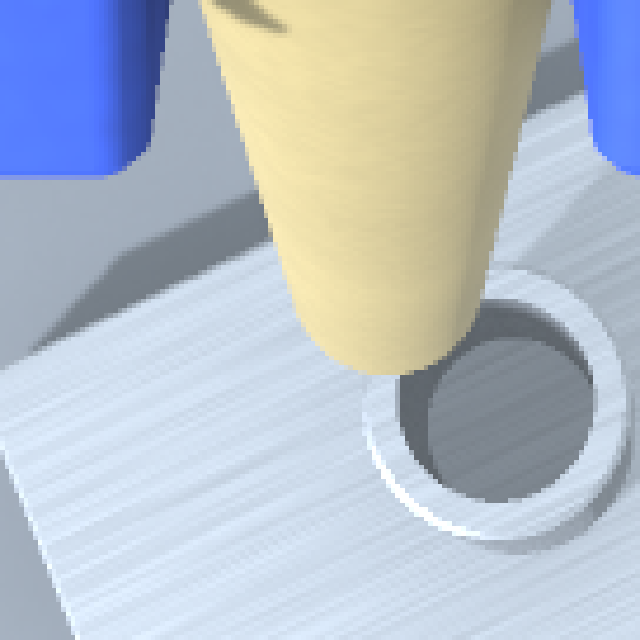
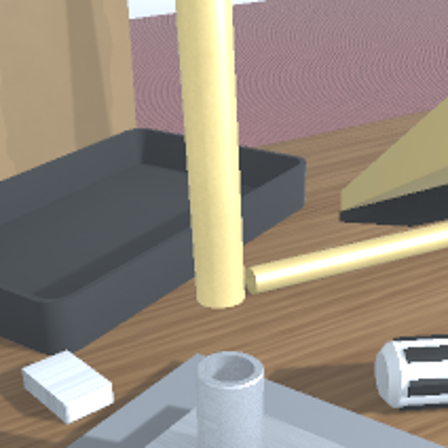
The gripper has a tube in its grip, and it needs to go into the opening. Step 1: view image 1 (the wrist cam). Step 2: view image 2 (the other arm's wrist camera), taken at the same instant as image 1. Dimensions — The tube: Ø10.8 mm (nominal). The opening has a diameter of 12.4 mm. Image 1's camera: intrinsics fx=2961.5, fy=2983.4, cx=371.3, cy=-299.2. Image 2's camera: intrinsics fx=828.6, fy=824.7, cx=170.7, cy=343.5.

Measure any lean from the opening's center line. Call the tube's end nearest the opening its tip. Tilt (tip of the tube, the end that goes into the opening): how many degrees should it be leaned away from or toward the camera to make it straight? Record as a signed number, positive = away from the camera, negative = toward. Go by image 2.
4°

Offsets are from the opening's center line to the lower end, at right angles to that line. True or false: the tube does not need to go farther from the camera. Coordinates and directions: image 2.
False

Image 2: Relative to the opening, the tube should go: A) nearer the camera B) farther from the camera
B

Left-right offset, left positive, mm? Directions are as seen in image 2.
2 mm

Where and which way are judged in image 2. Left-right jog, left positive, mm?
-2 mm
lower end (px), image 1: (386, 275)
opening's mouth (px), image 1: (495, 398)
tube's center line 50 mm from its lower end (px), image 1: (381, 124)
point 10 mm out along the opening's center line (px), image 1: (487, 385)
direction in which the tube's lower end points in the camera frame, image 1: [0.01, 0.30, 0.95]
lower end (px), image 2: (220, 297)
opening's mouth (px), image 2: (229, 368)
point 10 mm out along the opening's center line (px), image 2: (229, 333)
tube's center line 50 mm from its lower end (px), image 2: (207, 68)
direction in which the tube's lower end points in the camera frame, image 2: [0.08, 0.89, 0.46]
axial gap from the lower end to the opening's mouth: 23 mm
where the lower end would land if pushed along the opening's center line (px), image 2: (222, 383)
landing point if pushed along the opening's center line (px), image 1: (418, 318)

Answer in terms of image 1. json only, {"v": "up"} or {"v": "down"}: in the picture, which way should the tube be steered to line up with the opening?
{"v": "down"}

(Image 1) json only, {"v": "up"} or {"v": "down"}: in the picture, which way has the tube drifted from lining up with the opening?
{"v": "up"}
